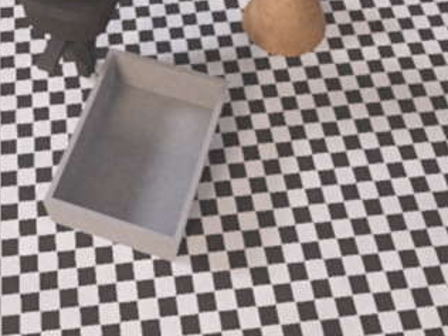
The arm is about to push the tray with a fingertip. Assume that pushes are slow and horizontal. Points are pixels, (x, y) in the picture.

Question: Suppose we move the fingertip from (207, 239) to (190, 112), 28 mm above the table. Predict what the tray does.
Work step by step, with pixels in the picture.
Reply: In the picture, it goes mostly up.
The center of mass is at (141, 153). Projected to the push's height, it's at (141, 145).
The push's line passes right of the center of mass.
Pushing up, right of the center of mass, turns it counterclockwise.
Answer: It slides, and turns counterclockwise by about 15° (seen from above).
